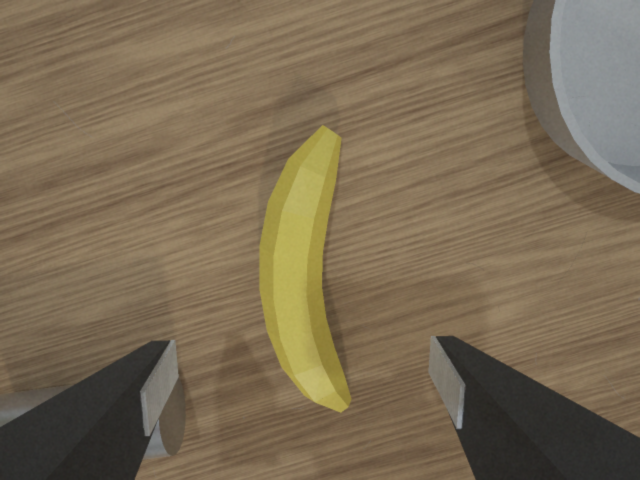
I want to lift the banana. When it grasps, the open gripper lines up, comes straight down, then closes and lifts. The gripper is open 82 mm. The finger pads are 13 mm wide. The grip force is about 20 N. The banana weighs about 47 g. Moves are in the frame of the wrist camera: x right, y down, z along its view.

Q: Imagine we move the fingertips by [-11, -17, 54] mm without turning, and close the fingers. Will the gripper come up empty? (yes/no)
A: no
